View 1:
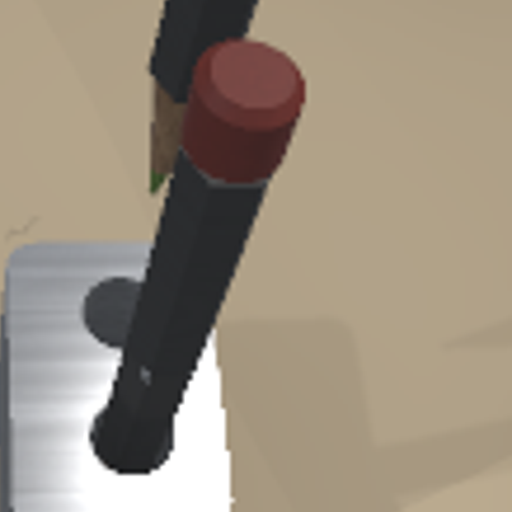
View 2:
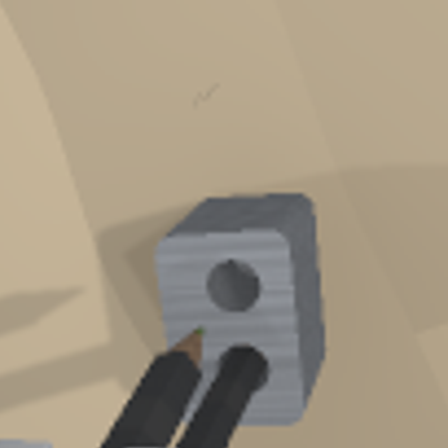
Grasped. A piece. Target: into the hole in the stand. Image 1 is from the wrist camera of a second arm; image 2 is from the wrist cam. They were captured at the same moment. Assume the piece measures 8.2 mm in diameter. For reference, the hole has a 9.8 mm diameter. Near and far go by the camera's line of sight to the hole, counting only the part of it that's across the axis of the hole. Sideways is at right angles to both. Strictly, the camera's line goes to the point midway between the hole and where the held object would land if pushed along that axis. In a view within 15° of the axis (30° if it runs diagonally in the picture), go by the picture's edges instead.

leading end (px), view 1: [152, 192]
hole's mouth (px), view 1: [122, 313]
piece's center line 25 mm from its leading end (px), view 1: [203, 30]
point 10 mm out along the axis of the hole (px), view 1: [134, 270]
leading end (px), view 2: [201, 328]
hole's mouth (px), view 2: [233, 286]
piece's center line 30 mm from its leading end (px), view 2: [157, 406]
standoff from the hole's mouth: 24 mm
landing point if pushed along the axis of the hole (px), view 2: [233, 282]
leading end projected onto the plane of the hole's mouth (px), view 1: [123, 307]
